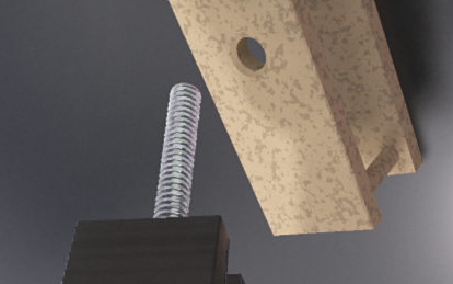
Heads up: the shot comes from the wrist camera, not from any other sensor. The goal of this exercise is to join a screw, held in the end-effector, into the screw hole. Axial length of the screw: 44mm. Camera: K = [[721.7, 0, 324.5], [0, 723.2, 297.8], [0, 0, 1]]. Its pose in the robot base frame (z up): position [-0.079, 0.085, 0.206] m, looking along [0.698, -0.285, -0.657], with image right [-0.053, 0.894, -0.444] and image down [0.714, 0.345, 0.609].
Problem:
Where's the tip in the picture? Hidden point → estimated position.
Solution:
[186, 92]

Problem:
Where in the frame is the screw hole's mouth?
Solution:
[248, 56]

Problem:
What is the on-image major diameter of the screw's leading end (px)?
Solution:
30 px

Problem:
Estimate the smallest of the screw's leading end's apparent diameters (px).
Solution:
21 px

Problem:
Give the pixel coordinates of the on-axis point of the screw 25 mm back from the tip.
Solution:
[173, 197]

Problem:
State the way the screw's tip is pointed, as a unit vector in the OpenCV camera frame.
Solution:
[0.00, -0.88, 0.47]

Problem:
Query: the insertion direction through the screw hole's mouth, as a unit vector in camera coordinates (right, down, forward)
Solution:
[0.44, -0.61, 0.66]

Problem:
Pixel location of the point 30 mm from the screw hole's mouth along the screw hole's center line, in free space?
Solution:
[164, 119]

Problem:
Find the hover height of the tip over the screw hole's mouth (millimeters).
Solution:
19.7 mm

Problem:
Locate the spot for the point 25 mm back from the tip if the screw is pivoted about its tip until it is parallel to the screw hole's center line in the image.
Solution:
[102, 154]

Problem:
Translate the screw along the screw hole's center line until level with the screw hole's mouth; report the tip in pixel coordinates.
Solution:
[238, 53]

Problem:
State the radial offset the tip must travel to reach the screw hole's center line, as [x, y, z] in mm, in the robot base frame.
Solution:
[-0.1, 2.4, 0.0]

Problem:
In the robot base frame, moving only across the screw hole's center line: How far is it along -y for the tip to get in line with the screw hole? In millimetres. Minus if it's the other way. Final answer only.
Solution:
-2.4

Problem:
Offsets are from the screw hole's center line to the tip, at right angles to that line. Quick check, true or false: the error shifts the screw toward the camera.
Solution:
False

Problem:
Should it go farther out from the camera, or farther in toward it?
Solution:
Farther in toward the camera, 1.8 mm.

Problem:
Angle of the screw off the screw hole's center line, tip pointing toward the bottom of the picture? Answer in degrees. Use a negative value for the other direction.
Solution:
-31

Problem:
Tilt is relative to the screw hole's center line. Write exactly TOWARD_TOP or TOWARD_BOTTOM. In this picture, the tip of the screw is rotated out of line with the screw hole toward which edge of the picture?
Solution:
TOWARD_TOP

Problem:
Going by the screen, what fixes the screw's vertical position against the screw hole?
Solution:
Bring it lower

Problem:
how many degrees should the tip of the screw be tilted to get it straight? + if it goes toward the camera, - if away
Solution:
+8°

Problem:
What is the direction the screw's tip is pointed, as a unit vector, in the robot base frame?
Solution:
[-0.30, -0.44, -0.85]

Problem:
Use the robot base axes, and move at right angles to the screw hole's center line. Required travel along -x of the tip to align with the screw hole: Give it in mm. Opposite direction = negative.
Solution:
0.1

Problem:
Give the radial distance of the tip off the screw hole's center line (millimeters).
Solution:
2.4 mm
